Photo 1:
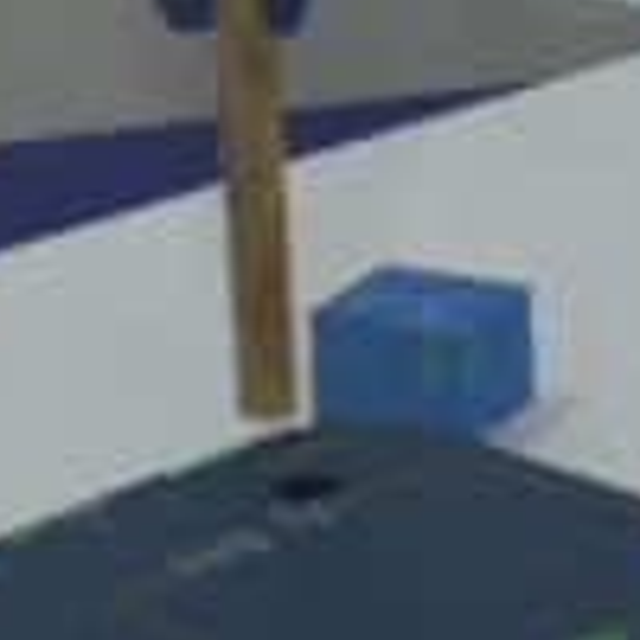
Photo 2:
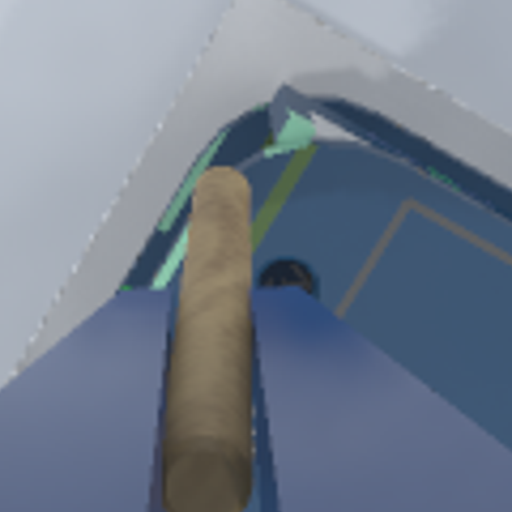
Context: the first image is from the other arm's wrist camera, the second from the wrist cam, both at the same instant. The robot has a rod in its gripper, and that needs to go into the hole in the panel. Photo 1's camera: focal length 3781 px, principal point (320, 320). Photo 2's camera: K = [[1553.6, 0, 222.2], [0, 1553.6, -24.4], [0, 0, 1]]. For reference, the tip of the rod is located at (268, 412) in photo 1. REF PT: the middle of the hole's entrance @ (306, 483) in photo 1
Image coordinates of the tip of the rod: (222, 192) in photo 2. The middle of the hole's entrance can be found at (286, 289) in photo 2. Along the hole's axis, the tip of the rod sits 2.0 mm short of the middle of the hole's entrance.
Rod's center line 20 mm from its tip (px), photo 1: (255, 195)
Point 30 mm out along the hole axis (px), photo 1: (291, 148)
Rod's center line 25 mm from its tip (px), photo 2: (217, 269)
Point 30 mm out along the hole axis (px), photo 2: (303, 420)
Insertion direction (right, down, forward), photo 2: [-0.01, -0.14, 0.99]
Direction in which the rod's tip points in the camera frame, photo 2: [0.01, -0.11, 0.99]
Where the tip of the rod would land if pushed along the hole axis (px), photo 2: (221, 186)
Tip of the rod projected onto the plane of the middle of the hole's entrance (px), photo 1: (269, 433)
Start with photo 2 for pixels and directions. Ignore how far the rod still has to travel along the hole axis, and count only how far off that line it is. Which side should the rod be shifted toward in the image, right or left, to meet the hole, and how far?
Right, 5.4 mm
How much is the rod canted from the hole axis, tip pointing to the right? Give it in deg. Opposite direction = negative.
1
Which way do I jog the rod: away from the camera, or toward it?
away
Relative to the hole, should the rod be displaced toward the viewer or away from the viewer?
Away from the viewer
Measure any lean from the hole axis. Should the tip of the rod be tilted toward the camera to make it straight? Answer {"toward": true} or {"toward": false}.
{"toward": true}
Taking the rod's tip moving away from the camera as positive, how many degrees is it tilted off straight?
2°
